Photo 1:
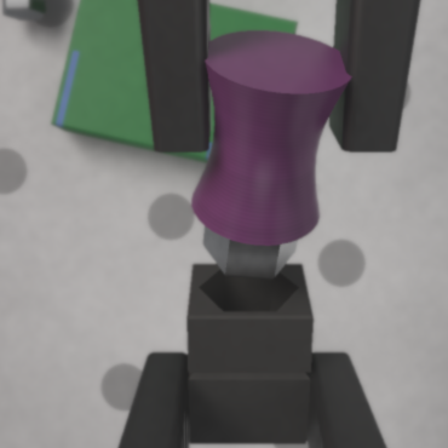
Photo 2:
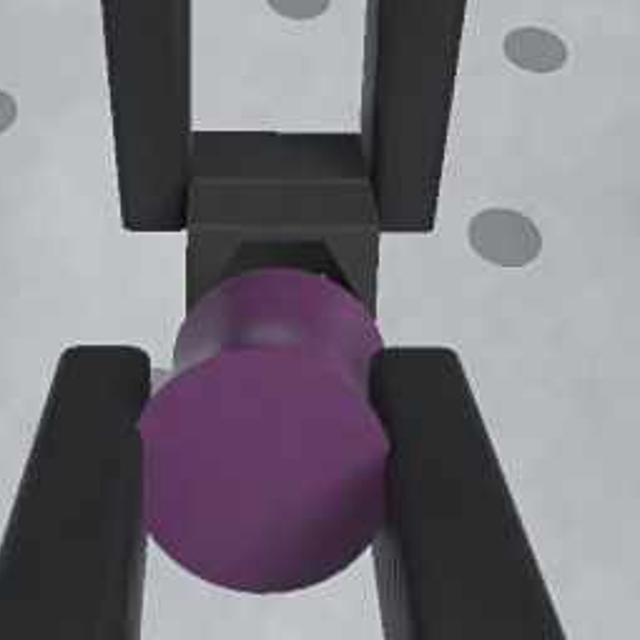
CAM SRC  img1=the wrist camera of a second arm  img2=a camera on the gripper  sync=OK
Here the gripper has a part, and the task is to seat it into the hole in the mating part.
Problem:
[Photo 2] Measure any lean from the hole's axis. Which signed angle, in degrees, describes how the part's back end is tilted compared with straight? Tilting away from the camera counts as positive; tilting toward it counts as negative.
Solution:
-13.9°

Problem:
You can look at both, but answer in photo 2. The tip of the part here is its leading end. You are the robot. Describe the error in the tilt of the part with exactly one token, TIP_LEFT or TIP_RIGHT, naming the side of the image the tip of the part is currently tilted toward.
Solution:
TIP_RIGHT
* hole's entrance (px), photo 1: [248, 287]
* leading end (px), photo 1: [248, 251]
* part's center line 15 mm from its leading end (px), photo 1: [262, 165]
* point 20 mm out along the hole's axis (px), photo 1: [250, 159]
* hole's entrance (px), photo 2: [281, 304]
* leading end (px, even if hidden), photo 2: [285, 337]
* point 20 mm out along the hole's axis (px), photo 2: [291, 431]
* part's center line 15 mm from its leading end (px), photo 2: [274, 396]
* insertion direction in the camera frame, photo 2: [-0.02, -0.31, 0.95]
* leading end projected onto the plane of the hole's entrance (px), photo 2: [282, 303]
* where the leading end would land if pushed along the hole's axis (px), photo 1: [248, 287]

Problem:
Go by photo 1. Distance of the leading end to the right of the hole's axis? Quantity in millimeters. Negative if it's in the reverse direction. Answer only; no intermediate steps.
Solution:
0
